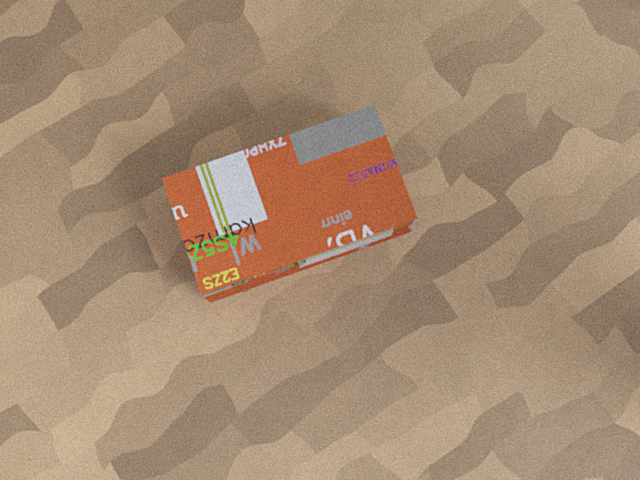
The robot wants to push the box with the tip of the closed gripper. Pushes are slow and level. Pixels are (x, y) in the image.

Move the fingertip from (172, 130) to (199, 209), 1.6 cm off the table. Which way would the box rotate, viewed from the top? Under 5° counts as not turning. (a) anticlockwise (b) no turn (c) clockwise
a
